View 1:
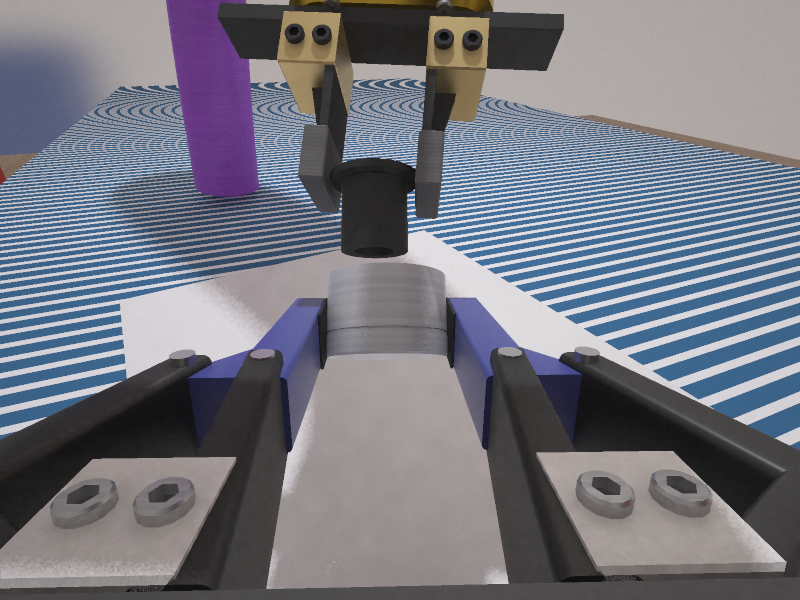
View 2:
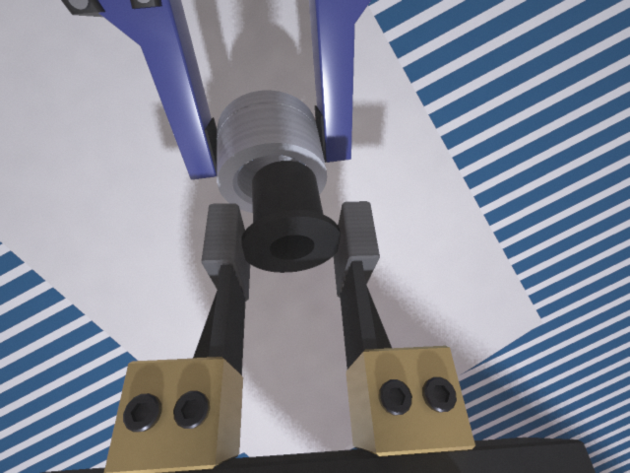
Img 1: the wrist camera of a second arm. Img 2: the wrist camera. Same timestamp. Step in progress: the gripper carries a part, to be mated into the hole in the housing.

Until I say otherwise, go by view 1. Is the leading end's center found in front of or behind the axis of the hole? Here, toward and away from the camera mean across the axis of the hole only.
in front

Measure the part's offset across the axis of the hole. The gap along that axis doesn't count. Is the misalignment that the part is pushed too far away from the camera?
No

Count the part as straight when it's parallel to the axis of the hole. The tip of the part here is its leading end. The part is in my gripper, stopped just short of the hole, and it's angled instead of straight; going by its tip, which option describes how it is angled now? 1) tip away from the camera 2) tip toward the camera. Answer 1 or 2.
1

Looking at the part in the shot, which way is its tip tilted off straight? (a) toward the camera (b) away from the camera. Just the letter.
b

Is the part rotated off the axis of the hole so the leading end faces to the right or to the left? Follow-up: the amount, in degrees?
0 degrees

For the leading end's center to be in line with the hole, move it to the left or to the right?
right

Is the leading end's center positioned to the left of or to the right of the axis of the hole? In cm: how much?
0.37 cm left
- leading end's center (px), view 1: (374, 251)
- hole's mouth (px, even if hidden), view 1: (386, 278)
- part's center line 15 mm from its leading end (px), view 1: (374, 201)
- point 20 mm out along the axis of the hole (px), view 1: (386, 216)
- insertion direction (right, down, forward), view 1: [0.01, 0.98, -0.18]
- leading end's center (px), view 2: (284, 185)
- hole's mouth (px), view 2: (273, 183)
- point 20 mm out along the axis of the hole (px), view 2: (279, 236)
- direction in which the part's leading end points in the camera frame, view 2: [-0.14, -0.82, 0.56]
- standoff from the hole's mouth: 0.65 cm
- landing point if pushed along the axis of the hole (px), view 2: (282, 169)
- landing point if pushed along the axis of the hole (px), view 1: (374, 273)

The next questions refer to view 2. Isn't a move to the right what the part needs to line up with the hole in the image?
No

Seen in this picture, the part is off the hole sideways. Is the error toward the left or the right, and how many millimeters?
Toward the right, 3.3 mm

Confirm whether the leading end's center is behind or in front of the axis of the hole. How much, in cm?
0.66 cm in front

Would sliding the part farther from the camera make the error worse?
No
